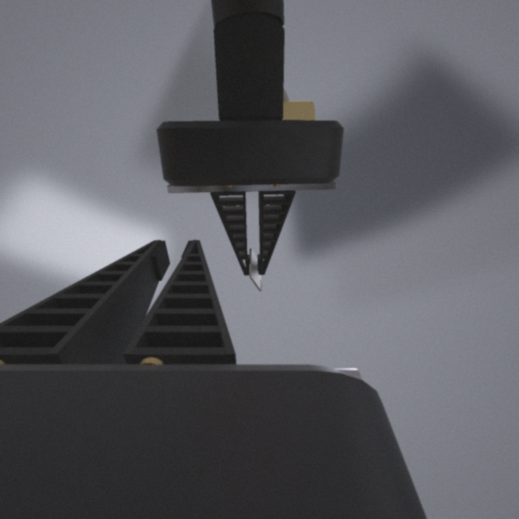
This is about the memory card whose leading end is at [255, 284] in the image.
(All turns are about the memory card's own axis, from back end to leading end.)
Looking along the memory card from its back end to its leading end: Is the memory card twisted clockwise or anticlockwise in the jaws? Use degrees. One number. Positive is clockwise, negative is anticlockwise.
22
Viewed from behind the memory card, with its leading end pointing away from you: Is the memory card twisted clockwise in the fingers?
yes
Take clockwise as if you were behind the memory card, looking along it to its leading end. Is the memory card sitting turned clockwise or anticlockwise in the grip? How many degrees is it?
clockwise, 22 degrees
